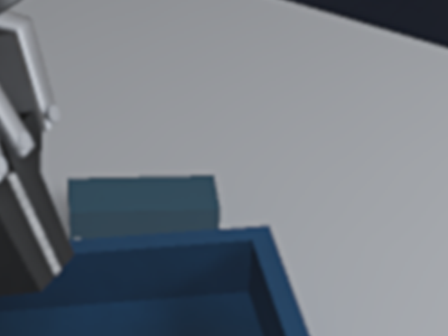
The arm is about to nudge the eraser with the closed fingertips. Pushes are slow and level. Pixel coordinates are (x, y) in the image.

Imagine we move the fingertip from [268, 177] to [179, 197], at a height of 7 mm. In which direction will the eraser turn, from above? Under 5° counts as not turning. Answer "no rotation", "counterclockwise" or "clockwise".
no rotation
